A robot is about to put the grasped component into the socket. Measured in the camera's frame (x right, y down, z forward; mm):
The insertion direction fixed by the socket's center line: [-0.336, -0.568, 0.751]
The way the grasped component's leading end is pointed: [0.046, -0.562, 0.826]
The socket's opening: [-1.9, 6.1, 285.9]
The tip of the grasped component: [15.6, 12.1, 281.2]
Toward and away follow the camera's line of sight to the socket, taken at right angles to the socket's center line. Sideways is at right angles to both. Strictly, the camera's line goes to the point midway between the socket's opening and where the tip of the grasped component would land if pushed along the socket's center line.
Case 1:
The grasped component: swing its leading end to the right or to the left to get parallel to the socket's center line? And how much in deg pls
19 degrees left
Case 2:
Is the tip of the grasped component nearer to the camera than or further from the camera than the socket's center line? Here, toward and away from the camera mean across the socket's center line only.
Further
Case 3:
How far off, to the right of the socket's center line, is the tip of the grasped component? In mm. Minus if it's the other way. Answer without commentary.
12.0
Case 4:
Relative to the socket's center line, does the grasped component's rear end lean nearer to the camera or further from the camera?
Nearer
